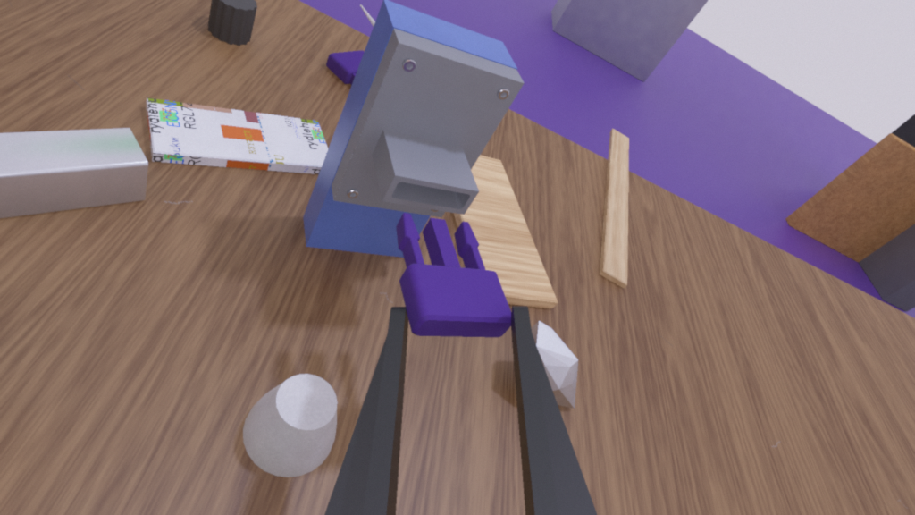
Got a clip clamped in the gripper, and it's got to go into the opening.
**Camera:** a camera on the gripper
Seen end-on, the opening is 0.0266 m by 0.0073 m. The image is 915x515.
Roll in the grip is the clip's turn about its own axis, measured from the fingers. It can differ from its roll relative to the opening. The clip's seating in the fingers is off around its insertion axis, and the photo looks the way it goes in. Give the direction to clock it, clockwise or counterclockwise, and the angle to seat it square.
counterclockwise, 27°
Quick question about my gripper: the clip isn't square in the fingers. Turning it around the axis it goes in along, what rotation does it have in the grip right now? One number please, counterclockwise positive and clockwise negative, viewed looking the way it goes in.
-27°
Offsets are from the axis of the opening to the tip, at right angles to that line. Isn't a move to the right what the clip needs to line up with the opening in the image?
Yes
